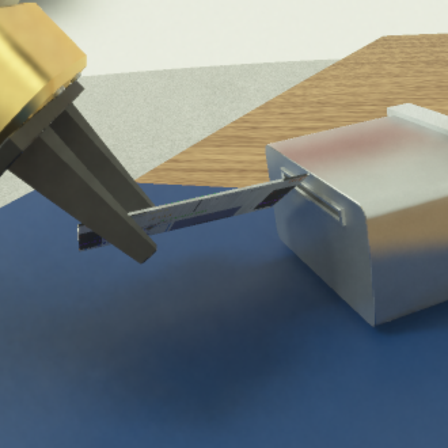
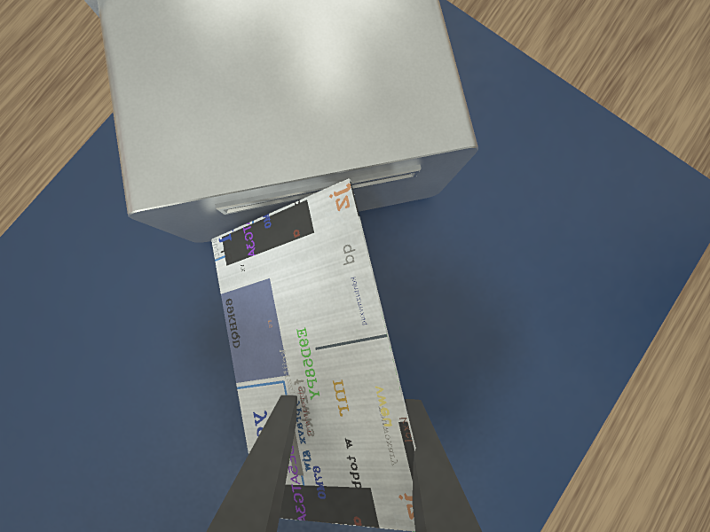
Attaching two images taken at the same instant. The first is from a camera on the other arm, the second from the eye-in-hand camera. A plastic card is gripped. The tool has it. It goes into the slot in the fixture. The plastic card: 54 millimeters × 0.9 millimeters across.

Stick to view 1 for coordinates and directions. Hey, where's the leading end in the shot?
(289, 191)
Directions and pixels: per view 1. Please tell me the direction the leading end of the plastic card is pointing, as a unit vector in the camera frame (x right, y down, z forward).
[0.92, -0.21, 0.33]
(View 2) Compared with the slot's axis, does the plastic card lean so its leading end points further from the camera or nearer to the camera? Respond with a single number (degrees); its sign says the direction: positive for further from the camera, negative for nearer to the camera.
2
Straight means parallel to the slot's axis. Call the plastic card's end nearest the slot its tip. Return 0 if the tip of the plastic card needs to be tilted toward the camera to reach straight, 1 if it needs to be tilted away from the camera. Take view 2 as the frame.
0
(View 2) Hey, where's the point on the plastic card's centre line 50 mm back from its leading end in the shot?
(307, 382)
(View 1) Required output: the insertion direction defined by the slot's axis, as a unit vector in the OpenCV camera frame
[0.92, -0.24, 0.30]
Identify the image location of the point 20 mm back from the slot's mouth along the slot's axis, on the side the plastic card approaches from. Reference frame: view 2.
(335, 259)
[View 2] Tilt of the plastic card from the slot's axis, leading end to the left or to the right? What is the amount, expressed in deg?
Left, 1°
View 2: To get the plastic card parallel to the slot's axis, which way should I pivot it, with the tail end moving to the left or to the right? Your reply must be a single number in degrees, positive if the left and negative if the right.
1
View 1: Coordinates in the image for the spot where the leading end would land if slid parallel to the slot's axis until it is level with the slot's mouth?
(294, 190)
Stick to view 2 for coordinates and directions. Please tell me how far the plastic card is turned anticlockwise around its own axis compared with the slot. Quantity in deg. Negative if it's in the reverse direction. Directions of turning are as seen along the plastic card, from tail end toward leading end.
30
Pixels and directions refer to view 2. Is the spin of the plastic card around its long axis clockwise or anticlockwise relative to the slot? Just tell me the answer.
Anticlockwise
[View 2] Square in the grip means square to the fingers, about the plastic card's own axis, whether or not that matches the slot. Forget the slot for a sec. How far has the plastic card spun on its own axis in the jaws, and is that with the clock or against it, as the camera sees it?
29 degrees against the clock
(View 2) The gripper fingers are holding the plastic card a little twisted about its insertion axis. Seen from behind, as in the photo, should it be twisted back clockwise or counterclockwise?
Clockwise
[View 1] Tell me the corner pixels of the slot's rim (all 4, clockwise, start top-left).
(282, 173), (337, 213), (338, 218), (283, 178)
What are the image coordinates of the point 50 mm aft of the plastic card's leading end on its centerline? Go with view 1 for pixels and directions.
(169, 218)
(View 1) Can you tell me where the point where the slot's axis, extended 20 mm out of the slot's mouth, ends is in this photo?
(259, 207)
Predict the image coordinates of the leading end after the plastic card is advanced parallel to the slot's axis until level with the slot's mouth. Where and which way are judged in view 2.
(271, 205)
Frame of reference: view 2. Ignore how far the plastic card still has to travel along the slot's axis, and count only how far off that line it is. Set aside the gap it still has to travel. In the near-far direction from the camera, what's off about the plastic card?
It's too far from the camera.
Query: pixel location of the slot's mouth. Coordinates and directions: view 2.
(321, 192)
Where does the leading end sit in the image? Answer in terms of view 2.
(272, 212)
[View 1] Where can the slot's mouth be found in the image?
(307, 194)
